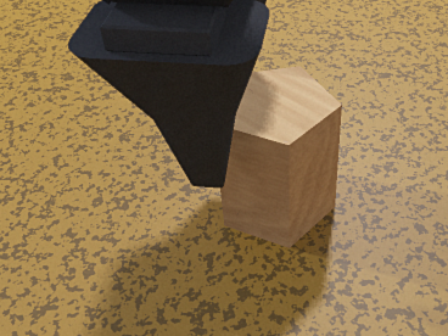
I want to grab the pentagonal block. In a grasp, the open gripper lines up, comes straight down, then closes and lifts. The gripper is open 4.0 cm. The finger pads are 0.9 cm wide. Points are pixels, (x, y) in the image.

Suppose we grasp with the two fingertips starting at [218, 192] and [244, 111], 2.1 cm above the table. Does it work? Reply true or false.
true
